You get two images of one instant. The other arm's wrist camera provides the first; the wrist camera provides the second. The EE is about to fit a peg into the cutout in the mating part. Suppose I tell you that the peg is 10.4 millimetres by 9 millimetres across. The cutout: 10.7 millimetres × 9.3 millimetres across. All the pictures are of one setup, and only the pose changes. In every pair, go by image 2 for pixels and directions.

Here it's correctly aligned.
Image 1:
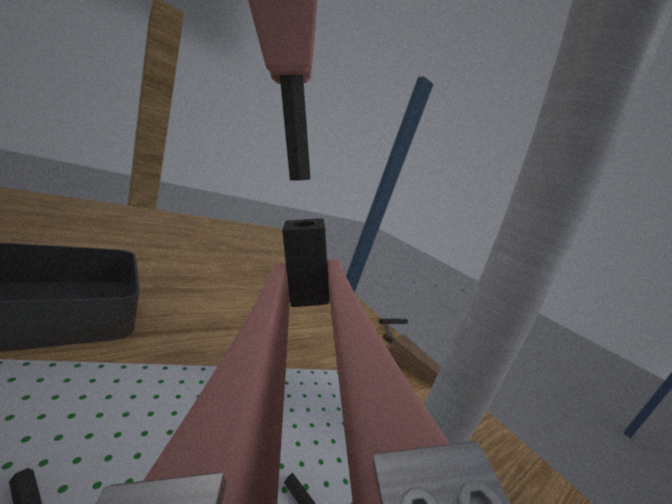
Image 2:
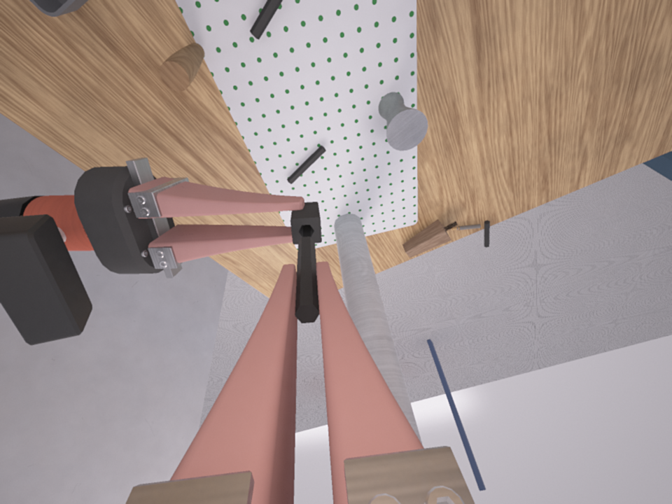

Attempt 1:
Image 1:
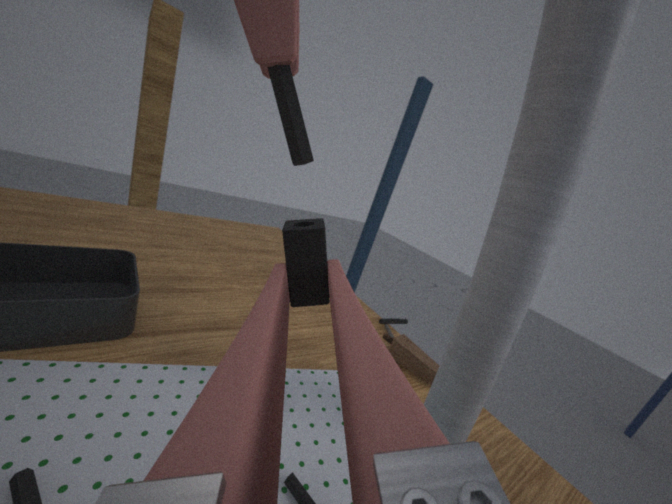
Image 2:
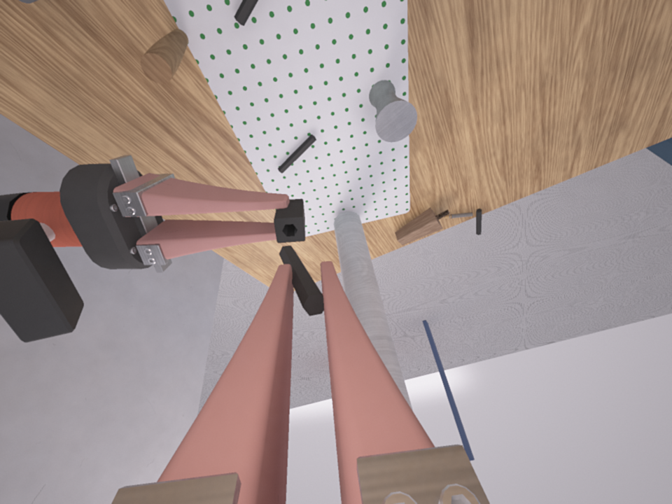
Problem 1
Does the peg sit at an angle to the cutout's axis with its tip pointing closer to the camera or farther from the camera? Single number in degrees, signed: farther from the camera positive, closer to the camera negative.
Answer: 13
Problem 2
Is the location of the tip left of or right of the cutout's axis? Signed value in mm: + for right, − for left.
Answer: -0.3
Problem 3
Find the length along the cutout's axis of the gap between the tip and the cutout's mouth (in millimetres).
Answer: 27.2 mm

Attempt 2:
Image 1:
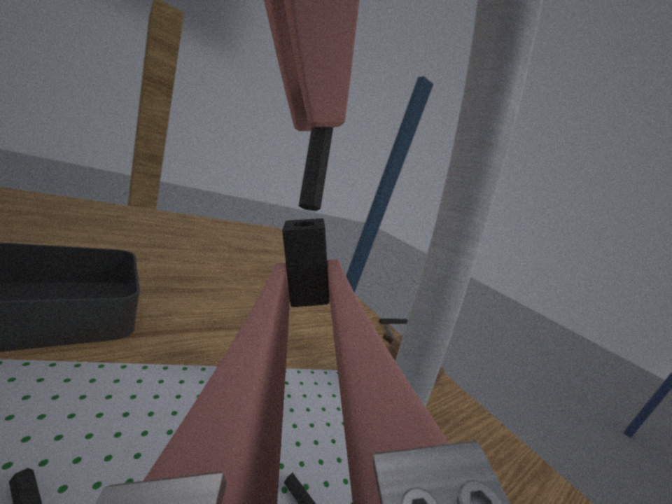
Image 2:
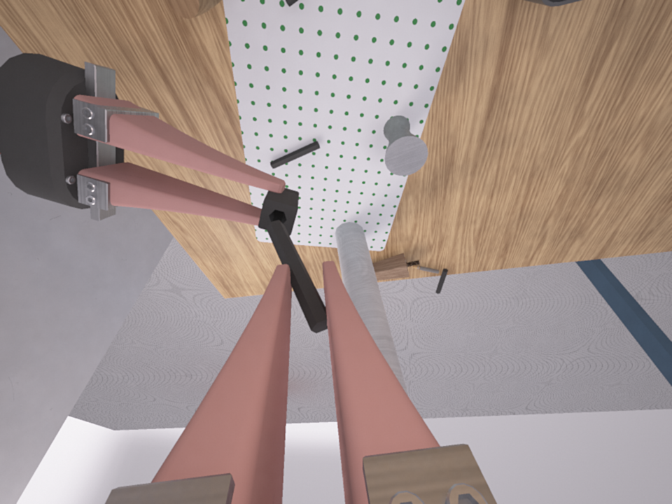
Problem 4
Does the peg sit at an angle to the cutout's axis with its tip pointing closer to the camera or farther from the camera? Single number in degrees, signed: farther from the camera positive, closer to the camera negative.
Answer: -14
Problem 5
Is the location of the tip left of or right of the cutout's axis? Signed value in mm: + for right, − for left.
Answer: -0.1
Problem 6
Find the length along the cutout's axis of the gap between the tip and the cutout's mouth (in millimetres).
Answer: 7.4 mm

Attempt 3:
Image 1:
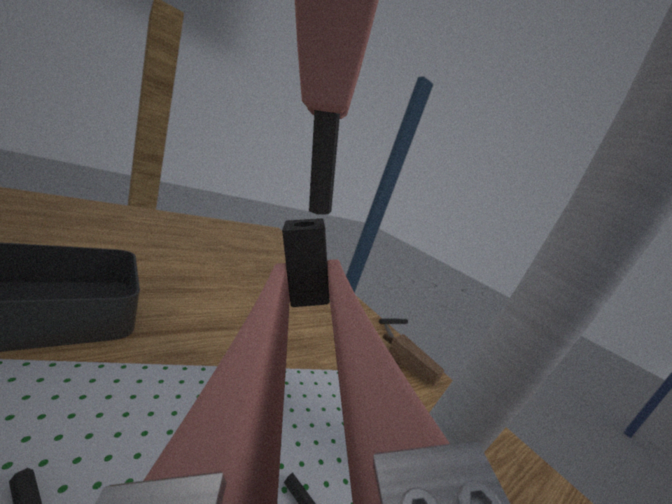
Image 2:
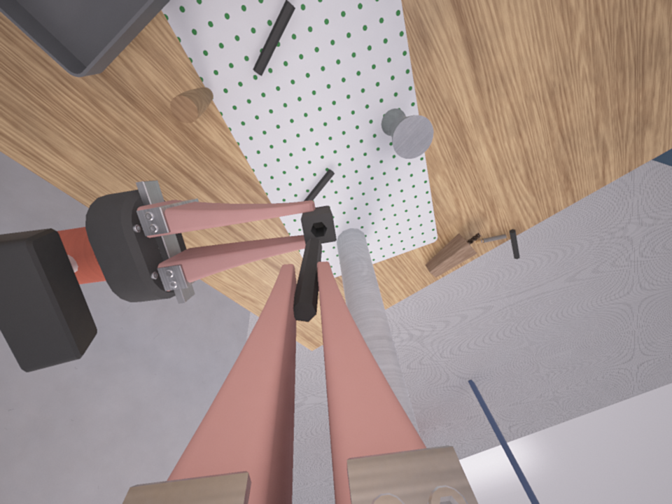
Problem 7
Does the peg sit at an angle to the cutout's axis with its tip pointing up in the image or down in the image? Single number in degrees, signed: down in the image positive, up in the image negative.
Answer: -8
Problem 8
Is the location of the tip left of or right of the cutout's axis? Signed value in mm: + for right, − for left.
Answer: -3.2
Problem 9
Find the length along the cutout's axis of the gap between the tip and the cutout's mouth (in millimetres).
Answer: 6.2 mm

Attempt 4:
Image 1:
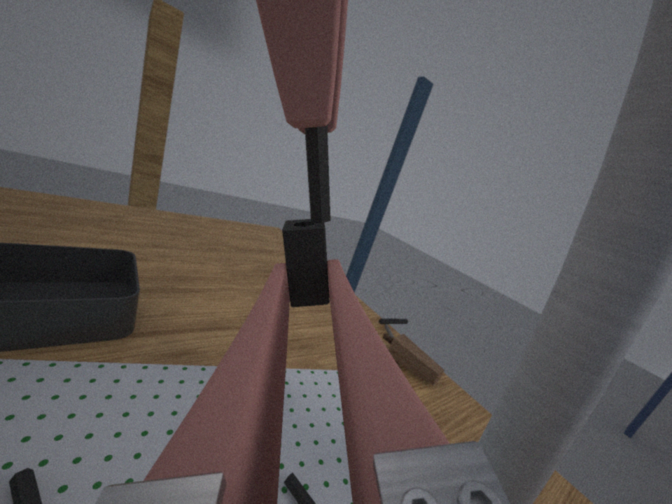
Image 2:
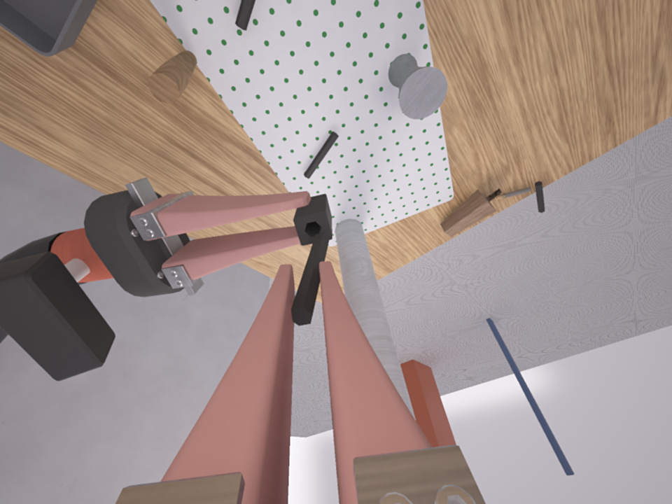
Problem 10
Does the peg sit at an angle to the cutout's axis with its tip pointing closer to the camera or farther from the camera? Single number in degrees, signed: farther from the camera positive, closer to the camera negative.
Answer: -3
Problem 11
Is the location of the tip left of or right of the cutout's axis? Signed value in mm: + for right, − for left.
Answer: 5.8
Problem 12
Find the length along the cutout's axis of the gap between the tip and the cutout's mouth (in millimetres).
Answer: 0.7 mm

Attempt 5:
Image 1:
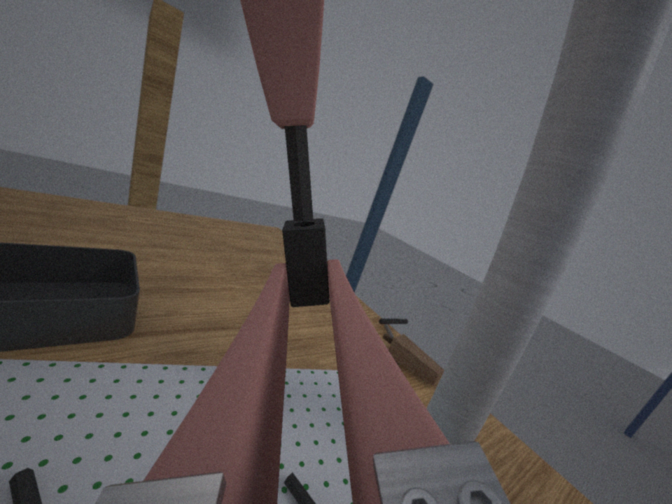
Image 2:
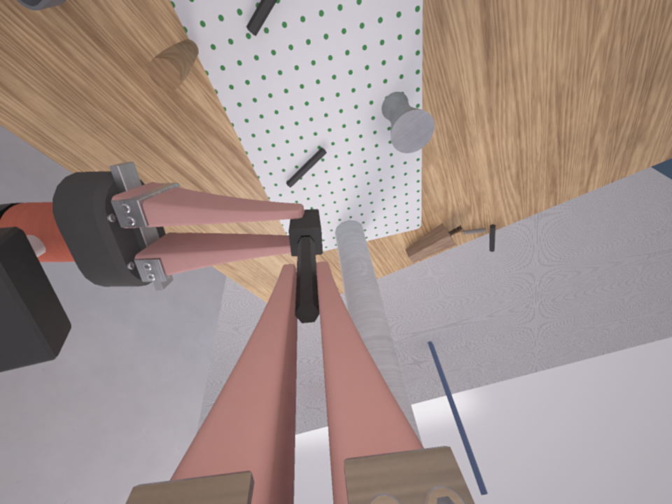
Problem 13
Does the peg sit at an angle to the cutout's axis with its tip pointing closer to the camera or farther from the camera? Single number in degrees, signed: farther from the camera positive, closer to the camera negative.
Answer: 0
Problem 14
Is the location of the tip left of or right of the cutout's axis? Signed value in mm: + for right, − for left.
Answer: 0.1
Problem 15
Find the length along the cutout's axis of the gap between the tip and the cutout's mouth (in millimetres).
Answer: 2.4 mm
